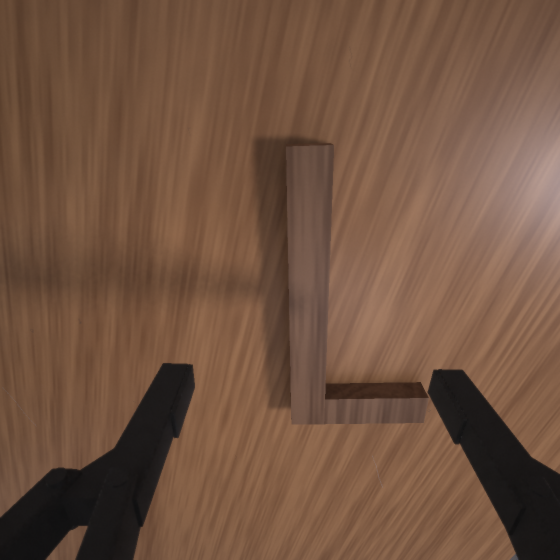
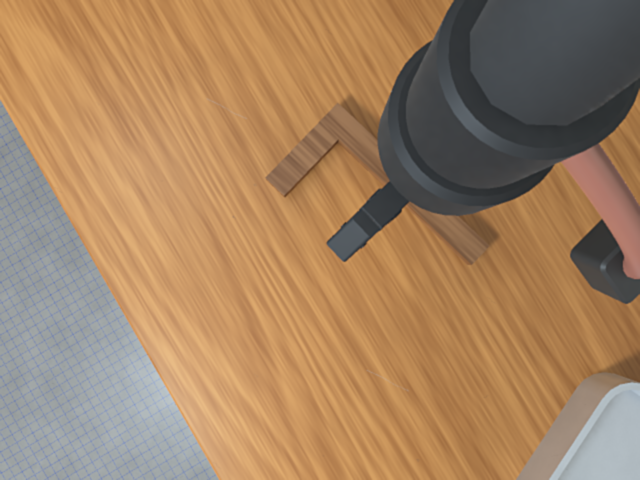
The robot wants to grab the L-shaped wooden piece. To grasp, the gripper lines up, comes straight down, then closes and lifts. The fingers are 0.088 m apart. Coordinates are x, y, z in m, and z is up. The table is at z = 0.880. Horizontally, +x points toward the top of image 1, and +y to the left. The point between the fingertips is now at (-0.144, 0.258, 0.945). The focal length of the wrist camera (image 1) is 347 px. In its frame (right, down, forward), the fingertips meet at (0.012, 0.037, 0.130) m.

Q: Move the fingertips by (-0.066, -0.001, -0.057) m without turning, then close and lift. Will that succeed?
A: No

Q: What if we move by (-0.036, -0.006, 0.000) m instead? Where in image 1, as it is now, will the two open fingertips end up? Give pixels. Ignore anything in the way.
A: (218, 442) and (429, 447)

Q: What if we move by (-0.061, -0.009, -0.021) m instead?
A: (234, 443) and (410, 447)
